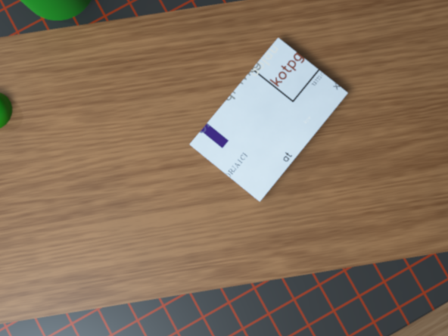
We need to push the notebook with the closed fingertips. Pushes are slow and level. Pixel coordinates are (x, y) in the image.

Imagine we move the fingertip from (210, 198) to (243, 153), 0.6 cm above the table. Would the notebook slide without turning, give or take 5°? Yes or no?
Yes
